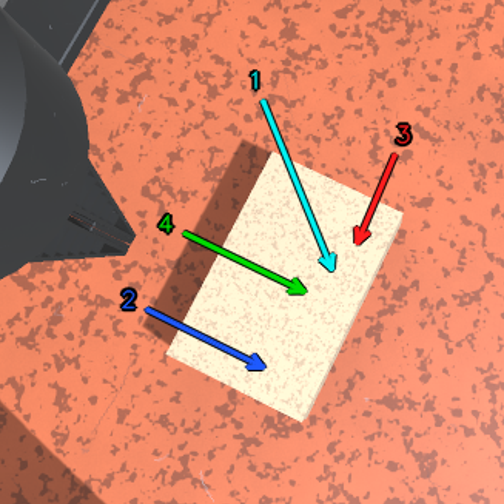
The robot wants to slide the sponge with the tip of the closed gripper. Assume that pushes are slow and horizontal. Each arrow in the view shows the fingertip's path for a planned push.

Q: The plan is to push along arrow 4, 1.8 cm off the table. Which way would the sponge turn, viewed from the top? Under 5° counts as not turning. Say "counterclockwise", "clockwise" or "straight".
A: straight
